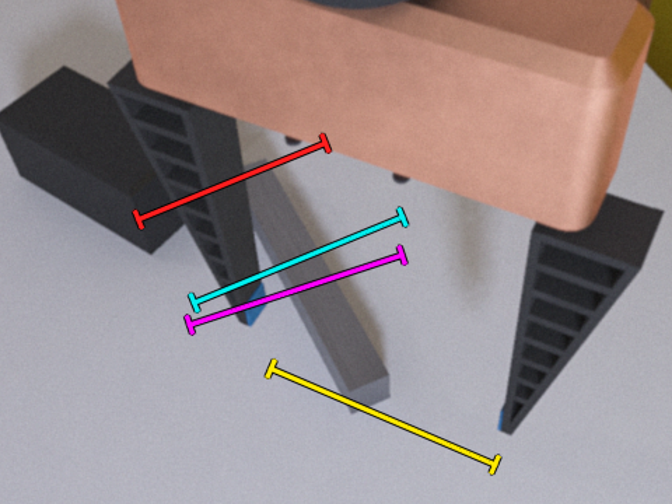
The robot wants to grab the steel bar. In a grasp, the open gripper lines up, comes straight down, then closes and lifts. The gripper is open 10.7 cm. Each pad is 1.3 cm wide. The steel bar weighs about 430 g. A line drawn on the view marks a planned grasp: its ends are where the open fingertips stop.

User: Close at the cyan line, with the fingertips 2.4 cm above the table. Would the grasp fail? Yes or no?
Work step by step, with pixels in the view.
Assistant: Open fingertips: [194, 302] and [402, 217]
Way in: clear.
Between the pads: nothing. They close 0.4 cm short of it.
Answer: Yes
